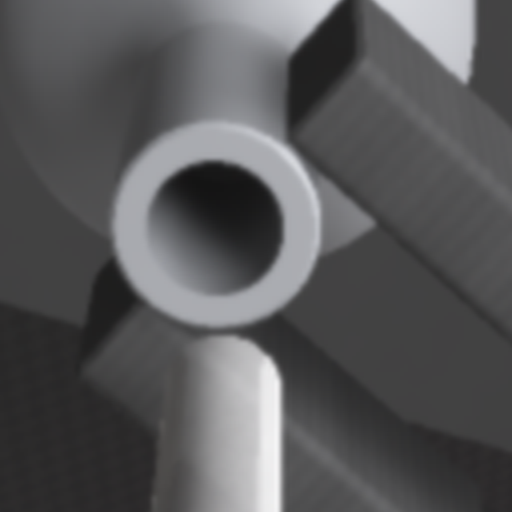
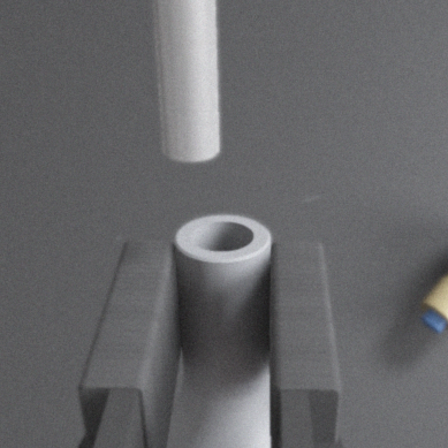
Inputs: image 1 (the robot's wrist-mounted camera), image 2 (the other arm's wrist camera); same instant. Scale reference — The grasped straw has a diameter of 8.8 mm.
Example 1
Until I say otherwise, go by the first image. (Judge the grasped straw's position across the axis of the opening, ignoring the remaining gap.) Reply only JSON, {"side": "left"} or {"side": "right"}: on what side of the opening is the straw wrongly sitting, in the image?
{"side": "right"}

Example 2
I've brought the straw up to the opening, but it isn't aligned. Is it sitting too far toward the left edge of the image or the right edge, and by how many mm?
The right edge, 1.4 mm

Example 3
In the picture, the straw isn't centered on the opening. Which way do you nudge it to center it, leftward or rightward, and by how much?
Leftward, 1.4 mm

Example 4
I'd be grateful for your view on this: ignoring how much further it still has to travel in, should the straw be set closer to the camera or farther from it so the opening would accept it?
closer

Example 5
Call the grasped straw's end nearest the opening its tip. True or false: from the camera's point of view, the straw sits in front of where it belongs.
False

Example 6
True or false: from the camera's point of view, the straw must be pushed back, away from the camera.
False
